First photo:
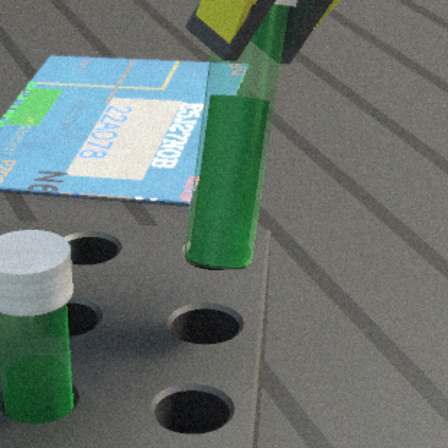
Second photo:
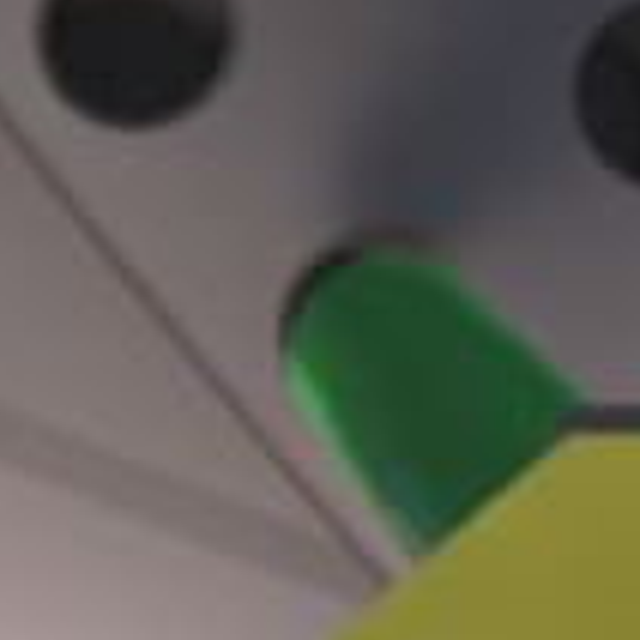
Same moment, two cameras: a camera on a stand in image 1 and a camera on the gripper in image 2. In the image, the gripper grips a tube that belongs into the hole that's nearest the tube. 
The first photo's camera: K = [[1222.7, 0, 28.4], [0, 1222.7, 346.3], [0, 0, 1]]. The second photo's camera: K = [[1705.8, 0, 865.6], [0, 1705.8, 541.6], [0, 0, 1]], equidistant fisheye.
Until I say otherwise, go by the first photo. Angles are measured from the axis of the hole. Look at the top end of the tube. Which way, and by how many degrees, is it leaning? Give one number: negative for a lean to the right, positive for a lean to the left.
-7°
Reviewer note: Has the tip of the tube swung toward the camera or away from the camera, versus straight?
The tip has swung 20° toward the camera.
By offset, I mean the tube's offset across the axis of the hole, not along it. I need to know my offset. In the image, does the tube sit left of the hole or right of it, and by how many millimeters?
Right of it, 3.4 mm
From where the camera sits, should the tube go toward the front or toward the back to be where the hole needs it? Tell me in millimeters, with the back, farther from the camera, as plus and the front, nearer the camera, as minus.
+2.1 mm
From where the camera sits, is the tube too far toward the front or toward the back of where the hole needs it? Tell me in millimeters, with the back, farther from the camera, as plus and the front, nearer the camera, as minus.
-2.1 mm
